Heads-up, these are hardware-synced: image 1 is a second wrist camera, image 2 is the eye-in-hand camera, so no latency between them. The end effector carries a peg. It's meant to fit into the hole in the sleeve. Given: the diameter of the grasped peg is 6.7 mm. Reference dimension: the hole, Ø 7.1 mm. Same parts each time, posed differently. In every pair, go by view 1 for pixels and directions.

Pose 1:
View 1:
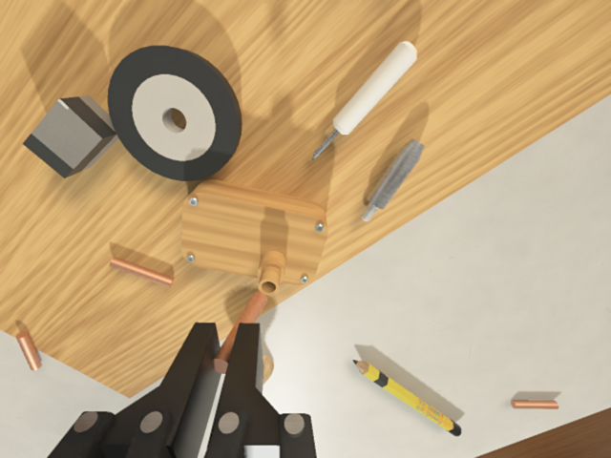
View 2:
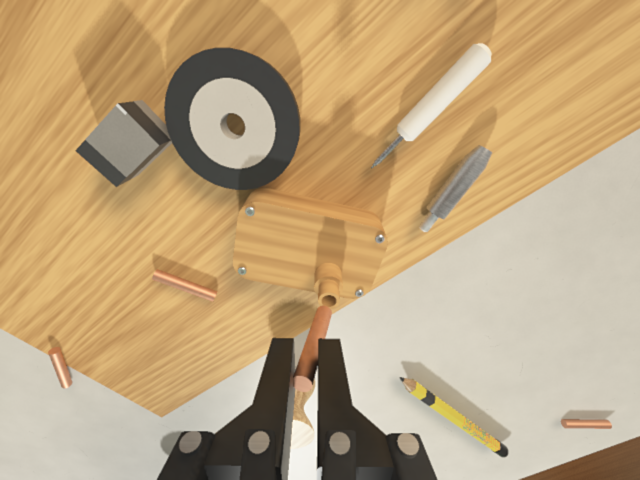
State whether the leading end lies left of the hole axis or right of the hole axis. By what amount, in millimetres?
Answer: Left, 3.0 mm

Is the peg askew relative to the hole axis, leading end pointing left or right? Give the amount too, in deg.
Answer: Right, 12°
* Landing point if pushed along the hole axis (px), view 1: (263, 281)
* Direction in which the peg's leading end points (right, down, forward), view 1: [0.20, -0.38, 0.90]
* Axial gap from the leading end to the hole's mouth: 11.1 mm

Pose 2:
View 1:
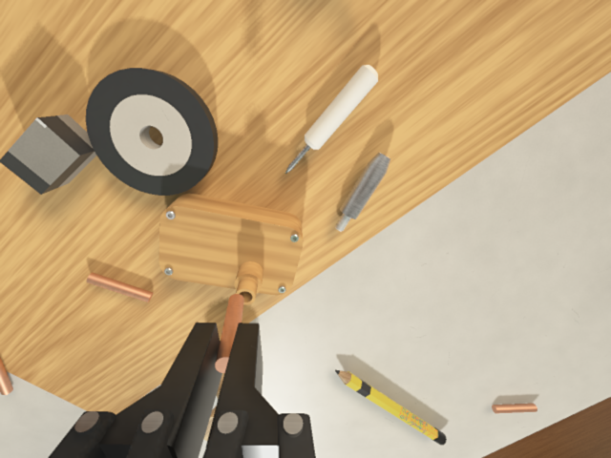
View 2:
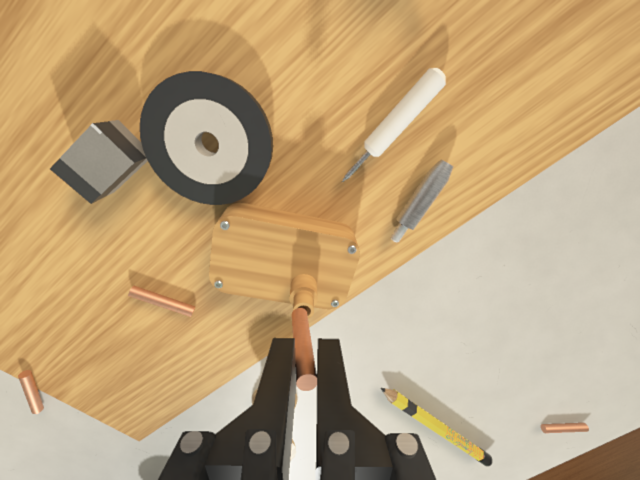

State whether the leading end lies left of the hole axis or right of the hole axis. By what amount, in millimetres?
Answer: Left, 3.6 mm

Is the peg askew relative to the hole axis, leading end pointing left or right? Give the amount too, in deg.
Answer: Left, 3°
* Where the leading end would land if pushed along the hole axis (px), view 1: (240, 284)
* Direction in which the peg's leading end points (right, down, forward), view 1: [-0.13, -0.34, 0.93]
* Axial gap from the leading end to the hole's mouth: 11.4 mm

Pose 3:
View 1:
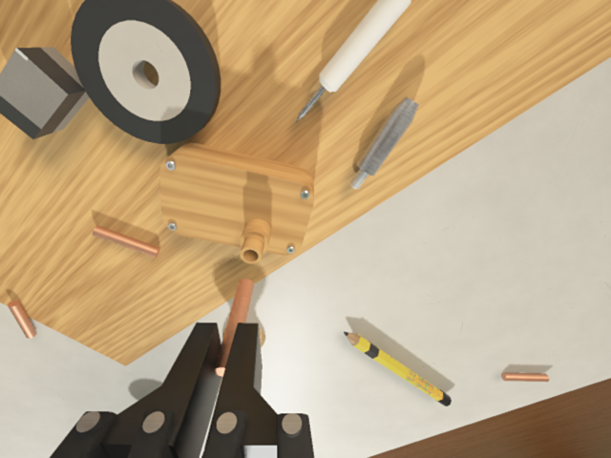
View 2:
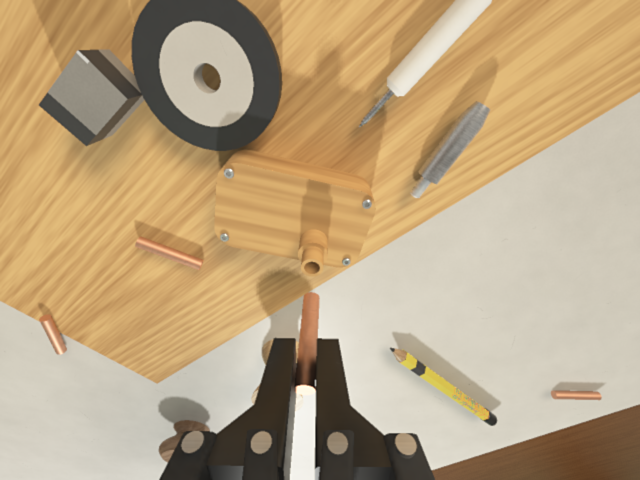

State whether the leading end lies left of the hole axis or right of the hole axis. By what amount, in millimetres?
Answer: Right, 1.4 mm
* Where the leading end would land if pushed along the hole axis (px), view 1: (252, 261)
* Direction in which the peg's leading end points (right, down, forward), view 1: [0.04, -0.64, 0.77]
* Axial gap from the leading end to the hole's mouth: 14.7 mm
